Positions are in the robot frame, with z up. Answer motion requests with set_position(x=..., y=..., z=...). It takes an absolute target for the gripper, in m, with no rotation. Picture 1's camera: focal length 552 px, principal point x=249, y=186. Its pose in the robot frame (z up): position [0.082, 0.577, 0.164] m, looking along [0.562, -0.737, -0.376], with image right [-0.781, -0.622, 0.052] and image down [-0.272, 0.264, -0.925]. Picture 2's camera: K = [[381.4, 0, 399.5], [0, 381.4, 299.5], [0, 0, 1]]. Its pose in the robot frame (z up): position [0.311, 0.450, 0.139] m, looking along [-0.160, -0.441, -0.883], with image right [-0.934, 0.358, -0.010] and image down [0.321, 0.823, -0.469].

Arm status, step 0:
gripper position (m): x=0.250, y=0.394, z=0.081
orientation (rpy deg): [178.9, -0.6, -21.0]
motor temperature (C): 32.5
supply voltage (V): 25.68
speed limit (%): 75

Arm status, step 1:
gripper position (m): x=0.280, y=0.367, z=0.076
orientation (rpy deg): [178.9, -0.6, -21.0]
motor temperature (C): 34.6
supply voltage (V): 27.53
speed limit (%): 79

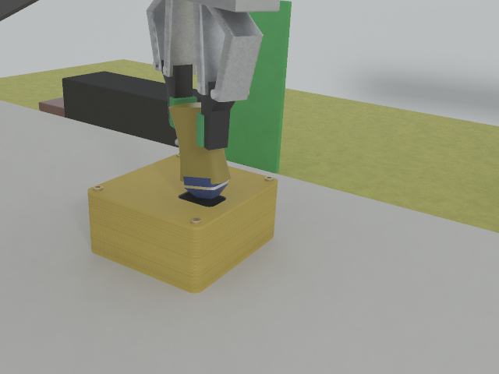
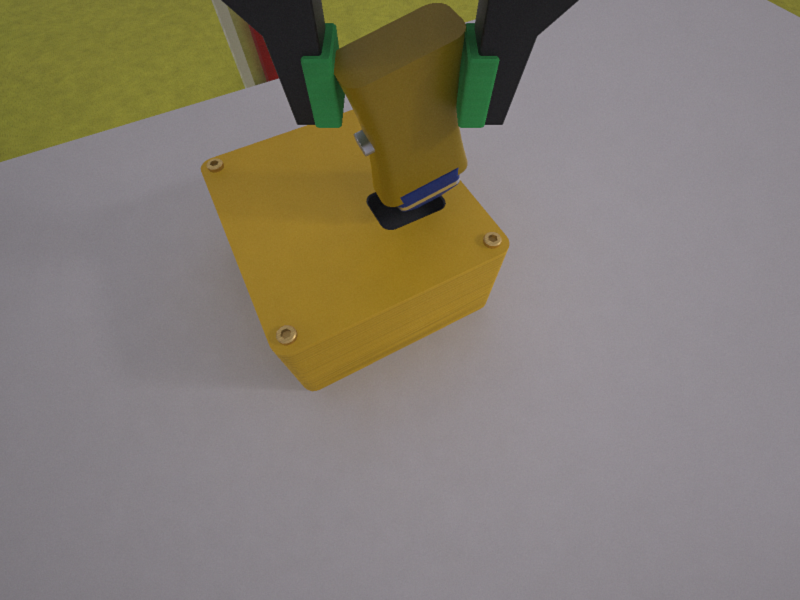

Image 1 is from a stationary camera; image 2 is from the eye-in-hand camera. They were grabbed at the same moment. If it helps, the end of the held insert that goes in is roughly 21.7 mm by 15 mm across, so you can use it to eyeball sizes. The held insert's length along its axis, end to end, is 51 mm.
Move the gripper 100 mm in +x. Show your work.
Now at x=0.280, y=0.367, z=0.076
Move by x=0.100, y=0.000, z=0.000
x: 0.280 + 0.100 = 0.380
y: 0.367 + 0.000 = 0.367
z: 0.076 + 0.000 = 0.076
Answer: set_position(x=0.380, y=0.367, z=0.076)

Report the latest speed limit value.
79%

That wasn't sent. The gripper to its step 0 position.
set_position(x=0.250, y=0.394, z=0.081)
